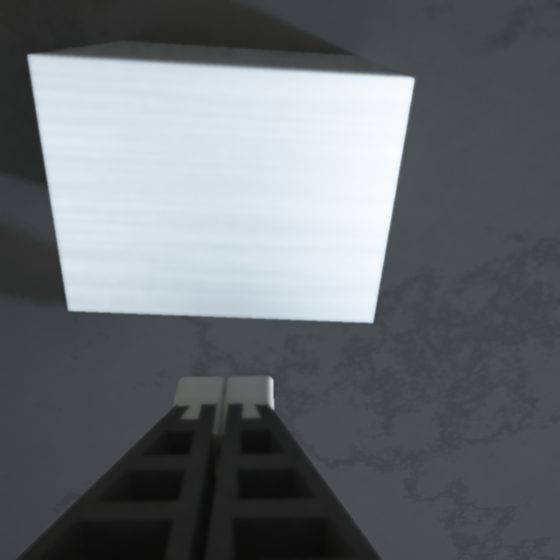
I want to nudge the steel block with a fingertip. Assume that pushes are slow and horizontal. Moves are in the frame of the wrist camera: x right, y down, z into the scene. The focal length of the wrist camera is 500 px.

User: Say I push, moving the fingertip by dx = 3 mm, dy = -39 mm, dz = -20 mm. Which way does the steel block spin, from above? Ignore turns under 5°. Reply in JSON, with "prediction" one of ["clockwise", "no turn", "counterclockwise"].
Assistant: {"prediction": "no turn"}
